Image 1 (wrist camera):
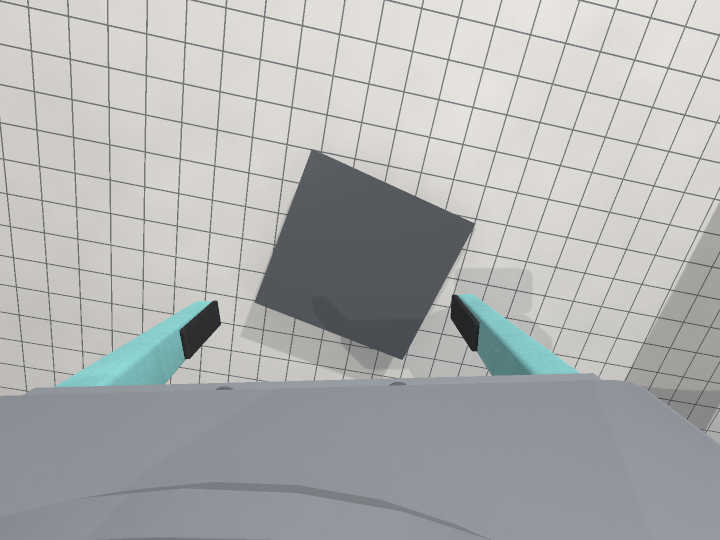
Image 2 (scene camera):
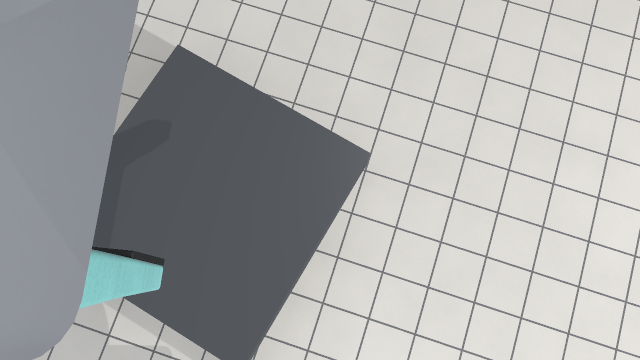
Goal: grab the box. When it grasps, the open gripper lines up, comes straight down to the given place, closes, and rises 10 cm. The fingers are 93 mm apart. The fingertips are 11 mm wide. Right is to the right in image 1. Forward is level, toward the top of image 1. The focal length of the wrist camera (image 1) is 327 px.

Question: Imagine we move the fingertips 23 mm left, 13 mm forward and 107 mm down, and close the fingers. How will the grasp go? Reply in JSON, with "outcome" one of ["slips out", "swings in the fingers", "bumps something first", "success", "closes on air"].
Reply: {"outcome": "bumps something first"}

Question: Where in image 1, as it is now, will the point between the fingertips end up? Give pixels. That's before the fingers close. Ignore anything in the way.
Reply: (311, 231)

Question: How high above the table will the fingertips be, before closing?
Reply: 9 mm

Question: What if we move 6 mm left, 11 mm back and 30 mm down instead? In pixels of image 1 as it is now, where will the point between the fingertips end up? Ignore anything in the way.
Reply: (327, 305)

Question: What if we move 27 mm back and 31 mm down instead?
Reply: (340, 334)
